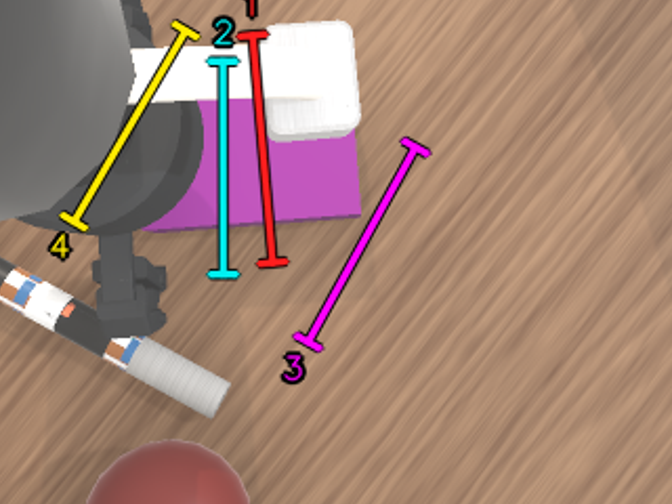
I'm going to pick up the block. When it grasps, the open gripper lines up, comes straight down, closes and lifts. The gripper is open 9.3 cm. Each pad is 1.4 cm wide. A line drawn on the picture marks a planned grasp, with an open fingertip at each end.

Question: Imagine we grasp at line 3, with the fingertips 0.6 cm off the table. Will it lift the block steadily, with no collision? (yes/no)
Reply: no
